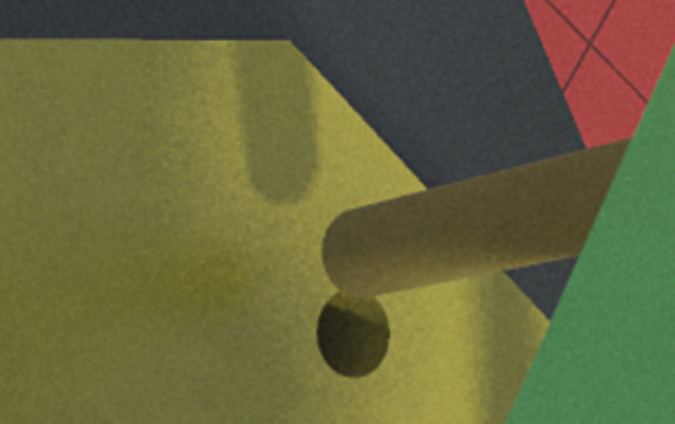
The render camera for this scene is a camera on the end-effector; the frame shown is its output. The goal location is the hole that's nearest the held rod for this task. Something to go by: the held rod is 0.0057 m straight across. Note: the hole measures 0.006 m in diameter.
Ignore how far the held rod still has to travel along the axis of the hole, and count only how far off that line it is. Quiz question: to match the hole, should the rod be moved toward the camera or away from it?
Away from it
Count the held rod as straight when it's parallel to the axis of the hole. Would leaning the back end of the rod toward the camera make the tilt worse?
Yes
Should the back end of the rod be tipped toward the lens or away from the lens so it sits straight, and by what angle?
Away from the lens, 2°
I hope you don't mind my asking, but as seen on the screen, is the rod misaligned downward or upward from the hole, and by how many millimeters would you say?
Upward, 5.0 mm
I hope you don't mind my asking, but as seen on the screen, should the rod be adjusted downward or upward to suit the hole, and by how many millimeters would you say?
Downward, 5.0 mm
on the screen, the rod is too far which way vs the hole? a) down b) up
b
